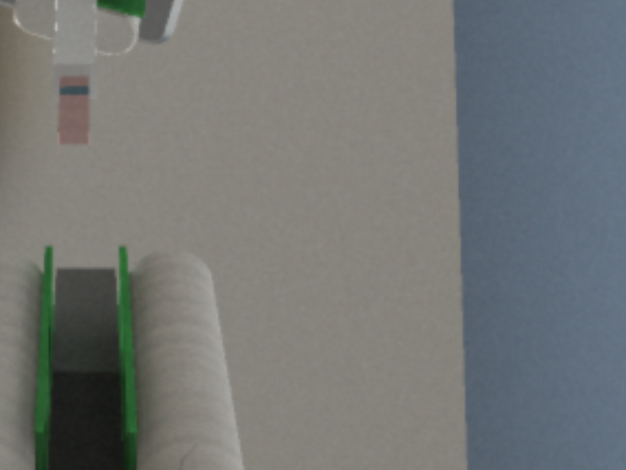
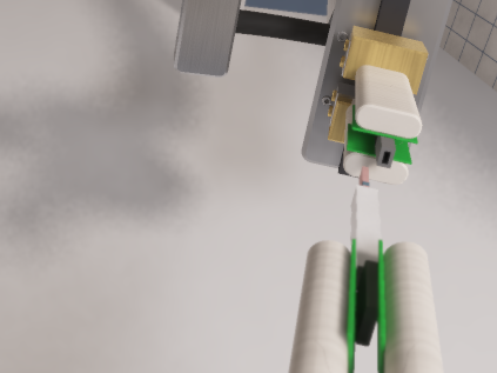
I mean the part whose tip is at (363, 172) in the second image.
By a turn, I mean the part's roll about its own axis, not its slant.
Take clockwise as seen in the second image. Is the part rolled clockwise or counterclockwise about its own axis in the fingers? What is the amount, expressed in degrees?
Clockwise, 14 degrees
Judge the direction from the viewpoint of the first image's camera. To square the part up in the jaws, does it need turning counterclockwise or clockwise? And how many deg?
Clockwise, 14 degrees
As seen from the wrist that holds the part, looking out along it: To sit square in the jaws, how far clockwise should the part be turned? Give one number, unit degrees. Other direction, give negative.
-14
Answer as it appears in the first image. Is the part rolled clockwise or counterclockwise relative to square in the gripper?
Counterclockwise
